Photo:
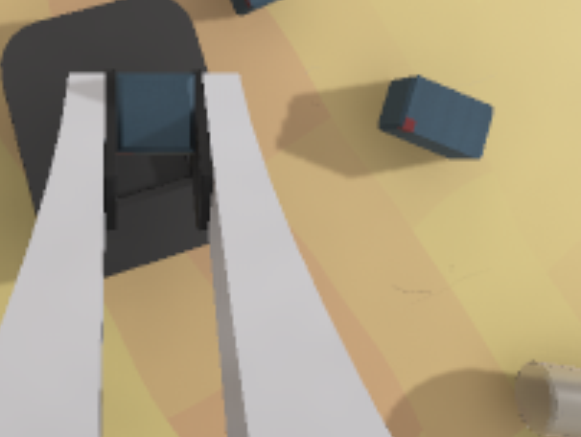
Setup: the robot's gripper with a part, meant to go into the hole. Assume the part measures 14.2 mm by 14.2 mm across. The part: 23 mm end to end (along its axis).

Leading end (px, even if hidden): (151, 120)
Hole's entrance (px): (145, 148)
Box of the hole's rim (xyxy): [96, 98, 194, 199]
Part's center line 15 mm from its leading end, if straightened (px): (164, 117)
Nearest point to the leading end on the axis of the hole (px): (159, 147)
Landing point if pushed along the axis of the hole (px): (138, 122)

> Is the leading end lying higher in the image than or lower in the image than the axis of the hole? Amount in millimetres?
5.6 mm higher

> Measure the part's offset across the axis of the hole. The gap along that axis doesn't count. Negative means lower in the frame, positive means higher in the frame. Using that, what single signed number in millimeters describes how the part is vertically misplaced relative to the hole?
+5.6 mm

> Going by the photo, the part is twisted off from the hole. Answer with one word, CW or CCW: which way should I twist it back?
CCW

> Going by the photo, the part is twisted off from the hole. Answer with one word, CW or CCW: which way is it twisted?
CW

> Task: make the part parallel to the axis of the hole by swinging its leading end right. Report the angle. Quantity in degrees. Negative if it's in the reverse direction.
-7.4

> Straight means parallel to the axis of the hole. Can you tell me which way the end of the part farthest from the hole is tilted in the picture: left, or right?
Left

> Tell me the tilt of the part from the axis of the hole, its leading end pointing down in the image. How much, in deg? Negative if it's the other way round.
1.2

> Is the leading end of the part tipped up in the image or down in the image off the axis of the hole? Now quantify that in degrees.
1.2° down

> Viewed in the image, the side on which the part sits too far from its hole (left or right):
Left

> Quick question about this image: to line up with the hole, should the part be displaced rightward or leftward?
It should be displaced rightward.
